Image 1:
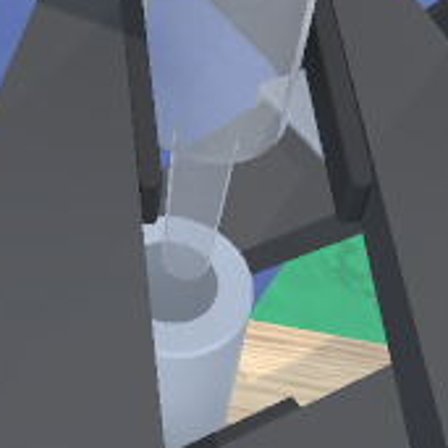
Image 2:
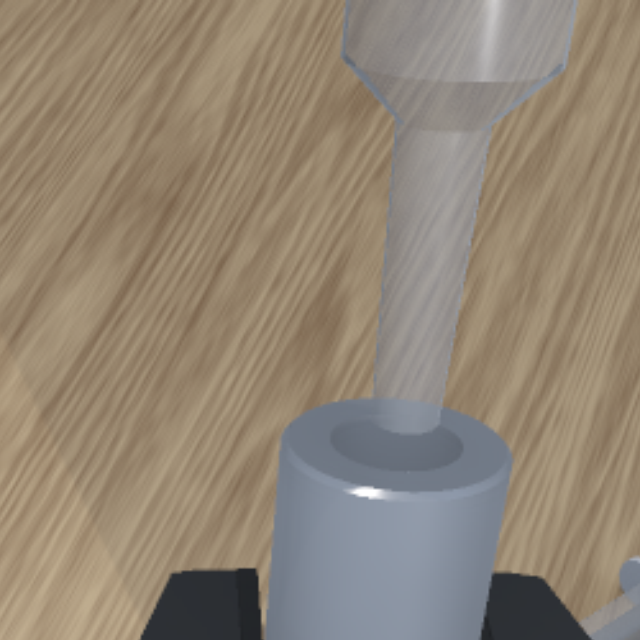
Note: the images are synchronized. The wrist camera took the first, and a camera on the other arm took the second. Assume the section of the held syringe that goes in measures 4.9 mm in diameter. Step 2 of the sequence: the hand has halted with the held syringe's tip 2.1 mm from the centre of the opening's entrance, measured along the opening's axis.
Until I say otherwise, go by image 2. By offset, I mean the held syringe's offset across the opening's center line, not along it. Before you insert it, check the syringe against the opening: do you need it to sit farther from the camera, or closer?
Farther
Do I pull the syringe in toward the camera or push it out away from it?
Push it out away from the camera, 1 mm.
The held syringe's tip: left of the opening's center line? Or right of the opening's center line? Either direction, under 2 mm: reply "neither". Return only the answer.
neither
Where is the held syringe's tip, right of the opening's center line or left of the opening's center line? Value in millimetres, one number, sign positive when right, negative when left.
0
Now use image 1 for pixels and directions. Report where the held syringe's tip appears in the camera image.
(185, 259)
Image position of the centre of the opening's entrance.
(170, 281)
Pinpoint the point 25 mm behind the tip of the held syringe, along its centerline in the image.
(218, 54)
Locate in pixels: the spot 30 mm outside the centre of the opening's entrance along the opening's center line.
(206, 32)
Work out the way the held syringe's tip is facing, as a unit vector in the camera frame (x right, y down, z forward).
[0.00, 0.70, 0.71]
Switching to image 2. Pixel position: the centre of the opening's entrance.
(396, 441)
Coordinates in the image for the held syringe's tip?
(404, 419)
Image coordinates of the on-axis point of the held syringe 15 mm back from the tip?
(438, 158)
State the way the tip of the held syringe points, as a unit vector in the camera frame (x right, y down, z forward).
[-0.01, 0.84, 0.54]
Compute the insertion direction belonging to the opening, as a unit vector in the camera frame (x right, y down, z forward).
[-0.01, 0.84, 0.54]
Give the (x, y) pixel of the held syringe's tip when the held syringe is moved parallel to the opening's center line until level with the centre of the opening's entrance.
(400, 451)
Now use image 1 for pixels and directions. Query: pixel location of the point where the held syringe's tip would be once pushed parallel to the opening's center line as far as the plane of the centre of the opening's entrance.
(183, 273)
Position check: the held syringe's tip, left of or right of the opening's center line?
Right
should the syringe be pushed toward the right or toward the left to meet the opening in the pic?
toward the left
